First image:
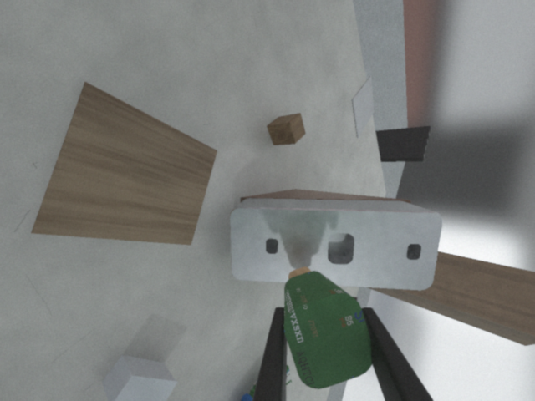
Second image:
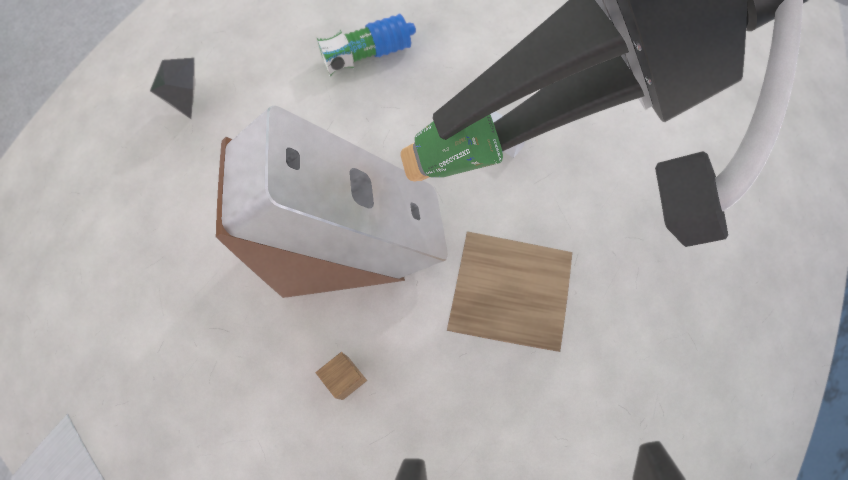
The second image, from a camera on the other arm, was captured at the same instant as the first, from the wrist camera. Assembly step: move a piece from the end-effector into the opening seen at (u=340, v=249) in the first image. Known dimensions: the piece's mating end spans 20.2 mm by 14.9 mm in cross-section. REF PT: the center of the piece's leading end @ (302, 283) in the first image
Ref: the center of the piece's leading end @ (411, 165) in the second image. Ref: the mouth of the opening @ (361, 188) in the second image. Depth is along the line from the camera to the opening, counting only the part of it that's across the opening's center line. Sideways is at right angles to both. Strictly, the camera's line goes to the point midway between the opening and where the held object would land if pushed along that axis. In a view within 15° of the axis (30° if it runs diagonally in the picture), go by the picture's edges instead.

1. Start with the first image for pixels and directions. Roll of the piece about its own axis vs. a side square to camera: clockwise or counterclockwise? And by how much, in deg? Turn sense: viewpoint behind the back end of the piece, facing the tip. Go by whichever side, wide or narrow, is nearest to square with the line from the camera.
8° clockwise
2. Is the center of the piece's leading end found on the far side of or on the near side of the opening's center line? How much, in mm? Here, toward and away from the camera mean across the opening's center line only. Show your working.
The first image: tip at (302, 283), opening at (340, 249)
The second image: tip at (411, 165), opening at (361, 188)
Let g be the gap along the axis, d the offset away from the first image's camera, and s the offset to the right in the first image
s ≈ -31.1 mm
In the first image it looks 6.7 mm out along the axis: 0.45 g + 0.87 d + 0.2 s = 6.7
In the second image it looks 31.3 mm out along the axis: 0.82 g + 0.16 d - 0.55 s = 31.3
Solving: g = 16.0 mm, d = 6.6 mm
Answer: 6.6 mm to the far side
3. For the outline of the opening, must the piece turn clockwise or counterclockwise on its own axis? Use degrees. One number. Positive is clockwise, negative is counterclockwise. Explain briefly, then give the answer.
Across its tip, its midline runs from (291, 286) to (312, 279)
Matched to the opening, that would run from (291, 283) to (313, 282)
So it's rolled about 18° counterclockwise
Answer: 18
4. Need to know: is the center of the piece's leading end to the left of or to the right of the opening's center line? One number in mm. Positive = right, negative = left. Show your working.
Tip at (302, 283), opening at (340, 249)
Gap along the axis ≈ 16.1 mm
Pushed straight in, it lands at (300, 270)
Its miss has a component of 45.1 px left
Scale that way ≈ 1.45 px/mm
Offset = 45.1 / 1.45 = 31.1 mm
Answer: -31.1
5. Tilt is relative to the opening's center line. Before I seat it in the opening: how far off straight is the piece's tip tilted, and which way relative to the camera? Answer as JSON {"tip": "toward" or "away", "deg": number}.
{"tip": "away", "deg": 4}
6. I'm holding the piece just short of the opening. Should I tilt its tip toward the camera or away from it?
Toward the camera.
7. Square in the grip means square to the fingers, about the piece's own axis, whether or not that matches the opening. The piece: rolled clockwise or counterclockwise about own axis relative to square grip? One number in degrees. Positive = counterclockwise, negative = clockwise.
13
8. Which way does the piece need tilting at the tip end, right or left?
Right
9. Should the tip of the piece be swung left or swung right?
It should be swung right.
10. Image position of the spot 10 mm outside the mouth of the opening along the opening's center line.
(344, 255)
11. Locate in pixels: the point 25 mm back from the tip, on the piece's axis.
(312, 304)
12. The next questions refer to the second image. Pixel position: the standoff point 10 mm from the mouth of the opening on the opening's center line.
(375, 180)
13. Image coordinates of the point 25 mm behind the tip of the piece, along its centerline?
(443, 149)
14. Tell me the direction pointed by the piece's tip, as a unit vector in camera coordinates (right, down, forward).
[-0.72, 0.24, 0.65]
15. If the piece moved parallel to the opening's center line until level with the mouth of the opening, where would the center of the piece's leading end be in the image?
(390, 176)
